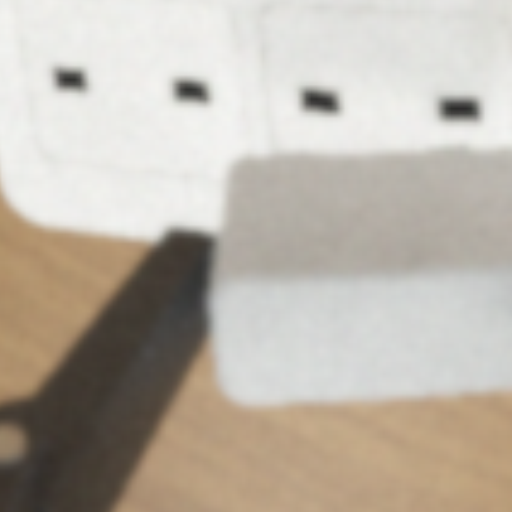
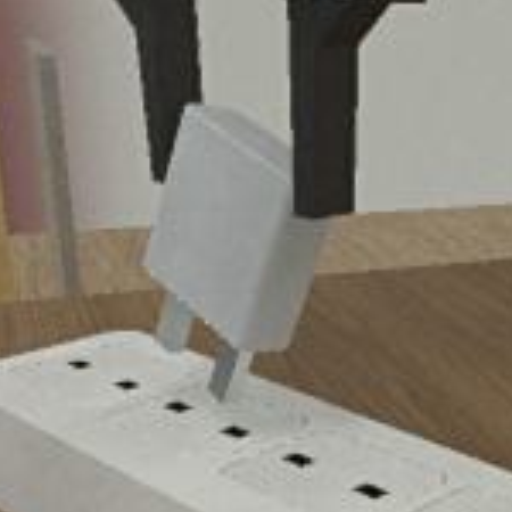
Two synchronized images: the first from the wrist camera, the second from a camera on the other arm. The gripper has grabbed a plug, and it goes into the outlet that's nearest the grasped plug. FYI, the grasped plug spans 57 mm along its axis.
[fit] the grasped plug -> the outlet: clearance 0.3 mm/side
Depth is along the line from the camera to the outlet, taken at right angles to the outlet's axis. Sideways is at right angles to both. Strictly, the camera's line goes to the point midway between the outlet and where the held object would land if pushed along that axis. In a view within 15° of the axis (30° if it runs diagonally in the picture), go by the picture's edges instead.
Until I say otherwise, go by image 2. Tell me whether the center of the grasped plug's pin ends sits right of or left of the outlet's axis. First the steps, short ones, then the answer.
Tip at (194, 372), outlet at (206, 419)
Gap along the axis ≈ 12.6 mm
Pushed straight in, it lands at (197, 422)
Its miss has a component of 8.6 px left
Scale that way ≈ 4.38 px/mm
Offset = 8.6 / 4.38 = 2.0 mm
=> left
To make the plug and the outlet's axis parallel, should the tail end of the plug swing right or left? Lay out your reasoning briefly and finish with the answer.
Tip at (194, 372)
50 mm back along its center line: (254, 172)
If it were straight, that would be at (178, 153)
The difference has a component of 73.9 px right
At about 4.83 px/mm, that's 73.9 / 4.83 = 15.3 mm
Its tail end leans asin(15.3 / 50) = 18° that way, so its tip points left
=> left
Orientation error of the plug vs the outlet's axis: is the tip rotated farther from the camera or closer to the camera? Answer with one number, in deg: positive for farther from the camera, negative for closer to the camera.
9
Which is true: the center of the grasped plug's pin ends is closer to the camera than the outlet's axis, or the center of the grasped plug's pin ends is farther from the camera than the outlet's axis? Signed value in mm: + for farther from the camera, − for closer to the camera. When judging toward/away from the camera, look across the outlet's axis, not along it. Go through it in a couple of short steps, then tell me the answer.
Image 2: tip at (194, 372), outlet at (206, 419)
Image 1: tip at (370, 158), outlet at (389, 105)
Let g be the gap along the axis, d the offset away from image 2's camera, and s the offset to the right in image 2
s ≈ -2.0 mm
In image 2 it looks 11.1 mm out along the axis: 0.92 g + 0.39 d = 11.1
In image 1 it looks 1.0 mm across the axis (right is positive): -0.99 d + 0.15 s = 1.0
Solving: g = 12.6 mm, d = -1.3 mm
=> -1.3
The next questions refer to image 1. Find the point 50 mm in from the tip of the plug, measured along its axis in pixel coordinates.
(404, 309)
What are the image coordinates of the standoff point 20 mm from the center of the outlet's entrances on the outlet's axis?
(357, 169)
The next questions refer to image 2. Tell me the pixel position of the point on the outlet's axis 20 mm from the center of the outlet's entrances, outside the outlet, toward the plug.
(200, 339)
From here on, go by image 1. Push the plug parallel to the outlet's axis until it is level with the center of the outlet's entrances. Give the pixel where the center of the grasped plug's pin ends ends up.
(389, 119)
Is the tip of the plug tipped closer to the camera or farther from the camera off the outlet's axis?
farther
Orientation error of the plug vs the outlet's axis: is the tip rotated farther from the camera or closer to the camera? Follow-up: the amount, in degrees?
farther, 17 deg
